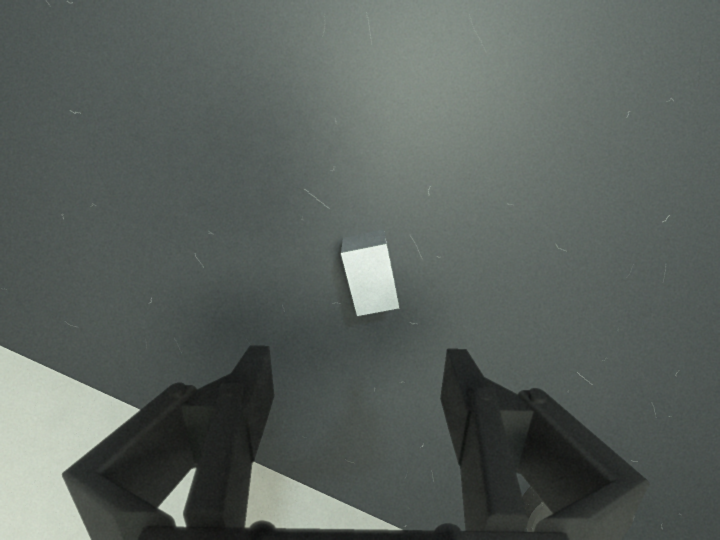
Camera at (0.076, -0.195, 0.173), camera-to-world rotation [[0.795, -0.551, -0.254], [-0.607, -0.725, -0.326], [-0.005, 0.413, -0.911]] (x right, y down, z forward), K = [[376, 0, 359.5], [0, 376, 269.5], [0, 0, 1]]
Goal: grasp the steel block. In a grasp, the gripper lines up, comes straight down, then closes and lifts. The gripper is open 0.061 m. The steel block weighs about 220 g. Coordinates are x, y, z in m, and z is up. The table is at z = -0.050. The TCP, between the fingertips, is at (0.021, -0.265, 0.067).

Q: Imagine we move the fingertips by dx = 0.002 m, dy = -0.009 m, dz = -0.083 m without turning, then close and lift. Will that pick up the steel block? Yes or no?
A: No

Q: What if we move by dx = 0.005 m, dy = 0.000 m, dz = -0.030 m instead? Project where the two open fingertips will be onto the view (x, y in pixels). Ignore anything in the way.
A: (296, 319) and (439, 322)

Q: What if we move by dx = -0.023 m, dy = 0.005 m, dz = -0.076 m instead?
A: (265, 295) and (376, 297)

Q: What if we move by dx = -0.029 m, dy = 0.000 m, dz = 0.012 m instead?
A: (203, 434) and (379, 436)

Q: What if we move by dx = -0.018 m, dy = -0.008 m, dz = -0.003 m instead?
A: (252, 402) and (411, 405)
